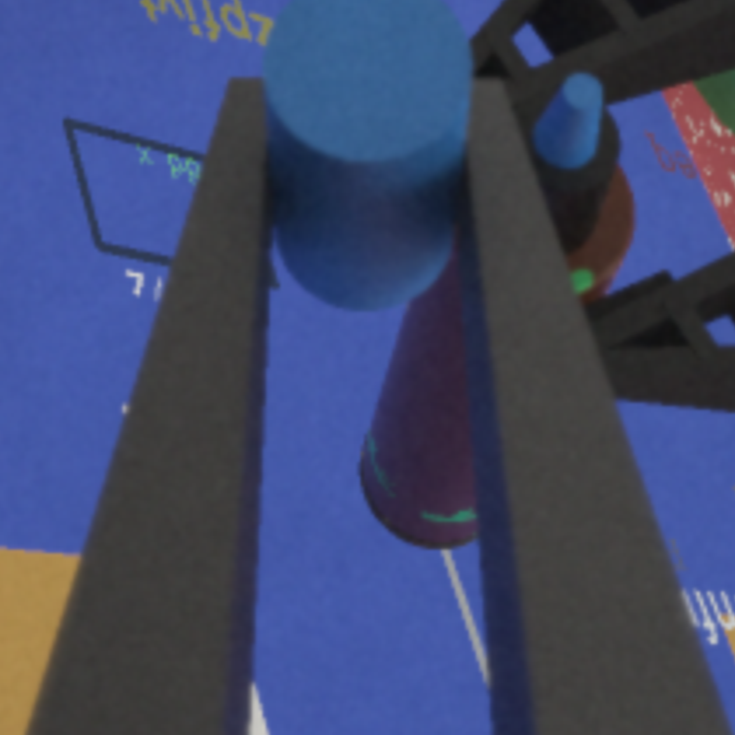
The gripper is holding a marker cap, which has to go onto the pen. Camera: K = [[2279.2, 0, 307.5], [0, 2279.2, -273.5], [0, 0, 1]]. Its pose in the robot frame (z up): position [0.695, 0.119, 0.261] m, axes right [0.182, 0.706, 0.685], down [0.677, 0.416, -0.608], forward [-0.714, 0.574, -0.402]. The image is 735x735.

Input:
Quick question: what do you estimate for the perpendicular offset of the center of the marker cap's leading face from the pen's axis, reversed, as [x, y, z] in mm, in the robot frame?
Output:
[-12.3, 15.9, 17.7]

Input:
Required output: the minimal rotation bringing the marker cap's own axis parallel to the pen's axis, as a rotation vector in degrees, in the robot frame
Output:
[-5, -1, 0]

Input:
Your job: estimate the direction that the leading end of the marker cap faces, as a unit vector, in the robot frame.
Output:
[-0.21, 0.72, -0.66]

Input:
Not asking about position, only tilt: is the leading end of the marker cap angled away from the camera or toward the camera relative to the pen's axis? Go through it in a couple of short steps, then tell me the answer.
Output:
Leading end at [364, 224]
30 mm back along its center line: [367, 74]
If it were straight, that would be at [402, 65]
The difference has a component of 18.3 px toward the camera
At about 12.02 px/mm, that's 18.3 / 12.02 = 1.5 mm
Its back end leans asin(1.5 / 30) = 3° that way, so its leading end points away from the camera
Final answer: away

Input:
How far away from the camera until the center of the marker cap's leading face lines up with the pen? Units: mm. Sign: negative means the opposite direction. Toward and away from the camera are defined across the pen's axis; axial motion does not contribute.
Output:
+22.3

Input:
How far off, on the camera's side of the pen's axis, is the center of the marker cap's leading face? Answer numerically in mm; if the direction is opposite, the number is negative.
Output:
+22.3

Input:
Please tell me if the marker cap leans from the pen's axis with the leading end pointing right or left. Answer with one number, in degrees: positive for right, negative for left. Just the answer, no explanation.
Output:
+4

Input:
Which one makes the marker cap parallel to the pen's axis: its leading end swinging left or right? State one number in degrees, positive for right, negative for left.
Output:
-4

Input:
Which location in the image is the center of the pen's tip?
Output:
[583, 91]

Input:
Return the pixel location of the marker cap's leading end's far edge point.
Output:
[391, 144]

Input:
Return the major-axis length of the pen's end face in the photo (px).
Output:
40 px

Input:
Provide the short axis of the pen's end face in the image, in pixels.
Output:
34 px

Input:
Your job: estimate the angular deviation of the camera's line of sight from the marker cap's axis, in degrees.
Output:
21°

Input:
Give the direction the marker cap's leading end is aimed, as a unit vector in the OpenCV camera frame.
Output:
[0.01, 0.56, 0.83]

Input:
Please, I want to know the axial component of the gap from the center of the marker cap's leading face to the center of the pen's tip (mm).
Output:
6.4 mm

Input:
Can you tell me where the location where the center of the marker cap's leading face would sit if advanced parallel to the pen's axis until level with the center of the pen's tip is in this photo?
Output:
[357, 253]

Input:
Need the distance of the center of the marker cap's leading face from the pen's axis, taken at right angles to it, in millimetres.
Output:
26.8 mm
